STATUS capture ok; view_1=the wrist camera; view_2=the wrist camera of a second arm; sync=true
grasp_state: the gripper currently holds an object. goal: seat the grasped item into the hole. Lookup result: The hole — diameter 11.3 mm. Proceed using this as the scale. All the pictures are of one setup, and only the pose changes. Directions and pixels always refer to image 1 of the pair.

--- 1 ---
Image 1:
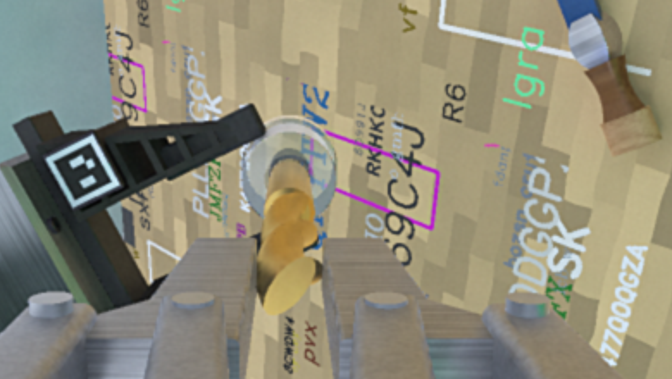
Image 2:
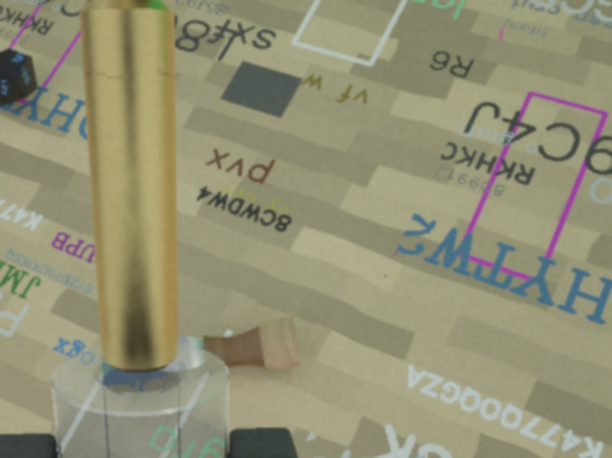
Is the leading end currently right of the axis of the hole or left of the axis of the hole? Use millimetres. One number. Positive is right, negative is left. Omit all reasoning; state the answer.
0

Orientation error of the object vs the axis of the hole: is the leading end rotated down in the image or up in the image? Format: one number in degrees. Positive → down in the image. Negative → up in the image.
0.0

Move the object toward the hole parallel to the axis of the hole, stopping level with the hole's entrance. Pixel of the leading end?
[289, 179]

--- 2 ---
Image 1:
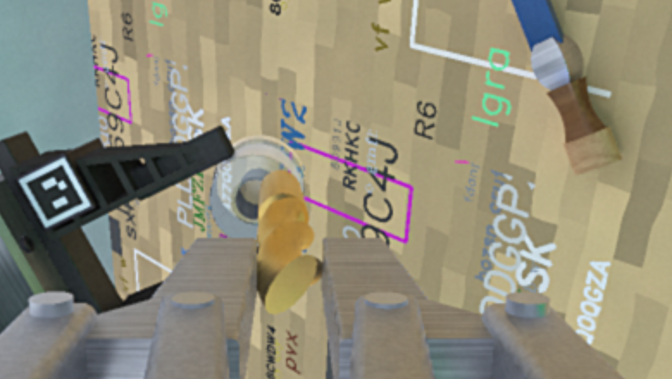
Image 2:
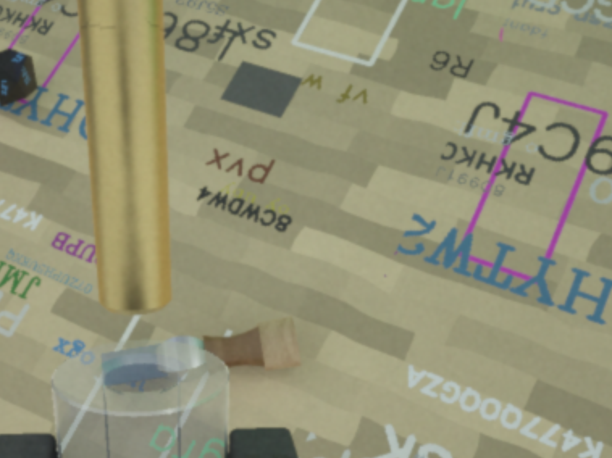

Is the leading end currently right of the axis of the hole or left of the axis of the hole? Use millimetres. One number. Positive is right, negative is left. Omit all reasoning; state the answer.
+7

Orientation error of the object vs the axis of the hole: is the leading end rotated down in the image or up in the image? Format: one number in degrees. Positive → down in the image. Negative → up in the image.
+1.5

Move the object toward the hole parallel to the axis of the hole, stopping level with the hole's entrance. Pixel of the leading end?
[280, 185]

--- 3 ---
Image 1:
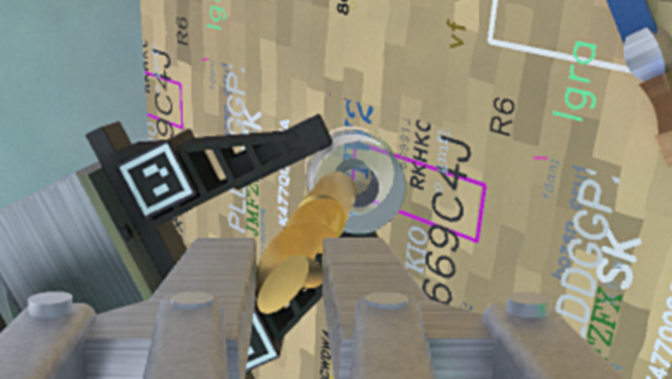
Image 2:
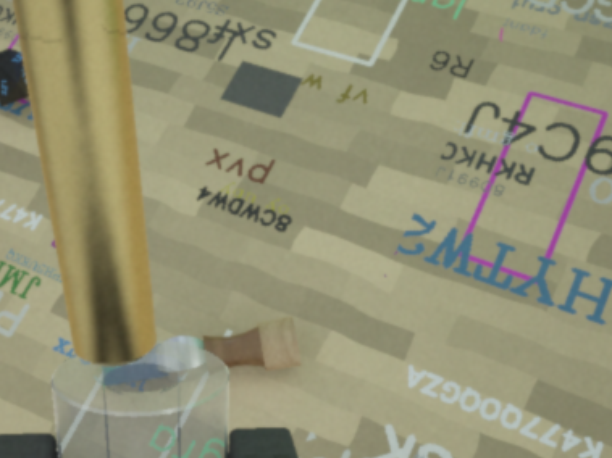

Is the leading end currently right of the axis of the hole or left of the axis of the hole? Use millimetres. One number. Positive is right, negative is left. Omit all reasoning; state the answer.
-7

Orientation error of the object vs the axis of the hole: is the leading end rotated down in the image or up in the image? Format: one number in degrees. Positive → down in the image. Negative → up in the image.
+0.1

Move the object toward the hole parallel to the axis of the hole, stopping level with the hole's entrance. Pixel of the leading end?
[335, 188]

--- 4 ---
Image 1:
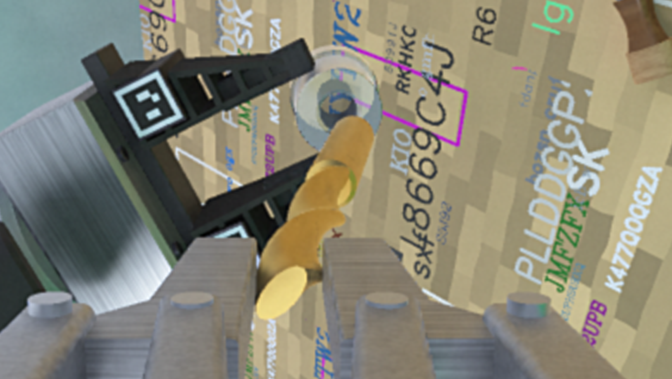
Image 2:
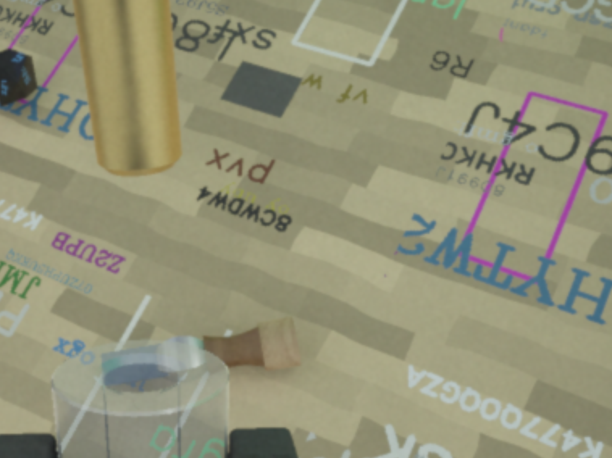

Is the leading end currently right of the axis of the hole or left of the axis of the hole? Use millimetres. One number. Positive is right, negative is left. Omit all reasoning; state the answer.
+2

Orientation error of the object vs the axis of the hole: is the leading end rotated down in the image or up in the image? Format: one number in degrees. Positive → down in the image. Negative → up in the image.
-0.1

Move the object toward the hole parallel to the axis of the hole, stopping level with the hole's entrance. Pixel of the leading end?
[346, 112]

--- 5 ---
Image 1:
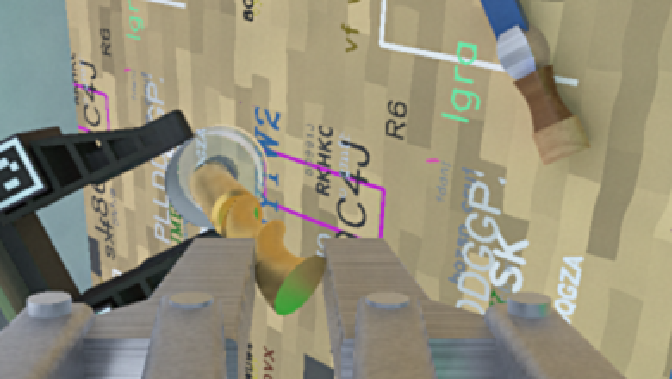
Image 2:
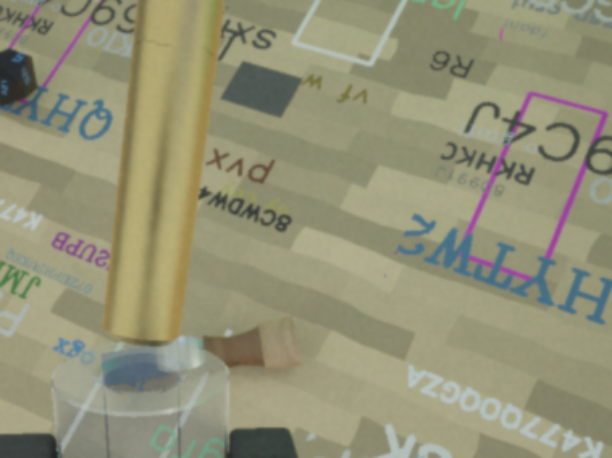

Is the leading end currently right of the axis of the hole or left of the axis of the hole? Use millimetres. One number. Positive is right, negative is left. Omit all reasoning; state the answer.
0

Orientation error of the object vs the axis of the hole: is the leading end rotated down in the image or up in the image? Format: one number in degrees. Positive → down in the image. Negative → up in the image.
-3.1

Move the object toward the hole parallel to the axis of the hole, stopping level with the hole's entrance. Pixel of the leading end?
[211, 182]

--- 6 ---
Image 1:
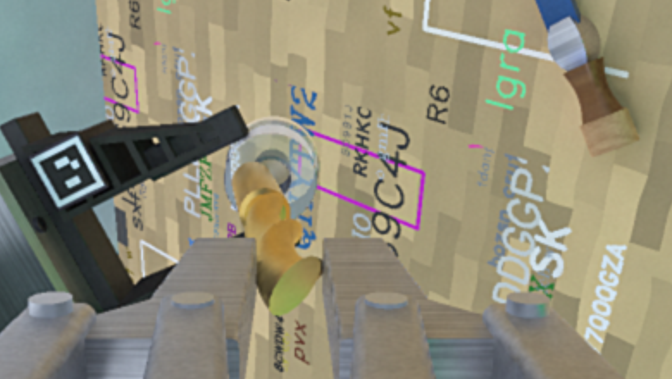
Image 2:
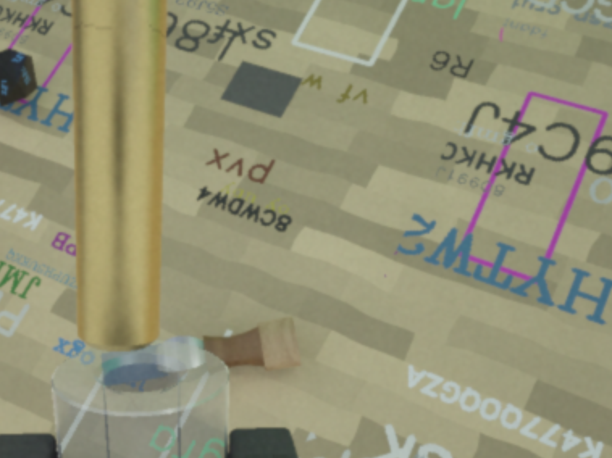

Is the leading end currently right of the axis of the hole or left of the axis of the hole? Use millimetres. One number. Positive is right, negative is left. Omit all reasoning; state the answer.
-5

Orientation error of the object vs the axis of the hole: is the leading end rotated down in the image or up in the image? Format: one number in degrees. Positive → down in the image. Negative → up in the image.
+0.1

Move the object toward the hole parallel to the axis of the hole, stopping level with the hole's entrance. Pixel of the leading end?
[253, 178]
